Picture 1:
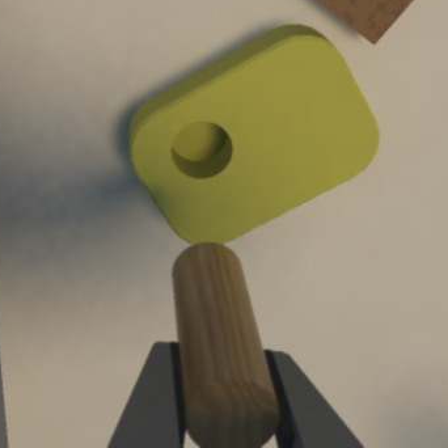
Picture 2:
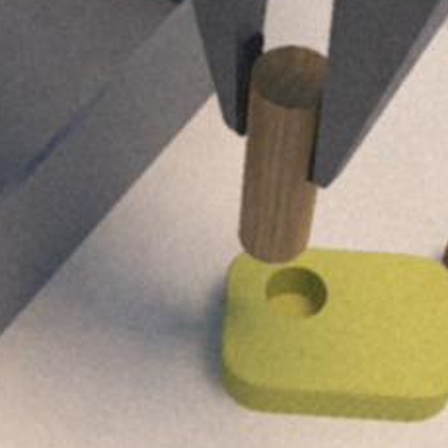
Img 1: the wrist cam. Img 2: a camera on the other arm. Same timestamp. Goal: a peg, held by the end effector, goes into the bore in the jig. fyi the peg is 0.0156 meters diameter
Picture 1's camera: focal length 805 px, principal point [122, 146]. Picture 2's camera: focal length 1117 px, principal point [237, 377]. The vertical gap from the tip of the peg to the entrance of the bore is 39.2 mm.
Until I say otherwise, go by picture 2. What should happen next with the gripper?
Move the peg 7.4 mm right and 12.2 mm farther from the camera. Then guide it straight in.
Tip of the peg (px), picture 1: [207, 273]
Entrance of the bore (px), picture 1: [201, 150]
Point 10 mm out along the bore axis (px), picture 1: [205, 164]
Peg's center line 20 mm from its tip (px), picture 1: [215, 324]
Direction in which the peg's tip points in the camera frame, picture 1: [0.01, -0.35, 0.94]
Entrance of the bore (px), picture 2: [296, 292]
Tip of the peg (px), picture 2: [273, 234]
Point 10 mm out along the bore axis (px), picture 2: [300, 270]
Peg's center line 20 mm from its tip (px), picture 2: [281, 175]
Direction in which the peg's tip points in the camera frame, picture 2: [-0.05, 0.48, 0.87]
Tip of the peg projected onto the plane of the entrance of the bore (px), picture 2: [261, 328]
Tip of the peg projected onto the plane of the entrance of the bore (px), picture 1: [194, 200]
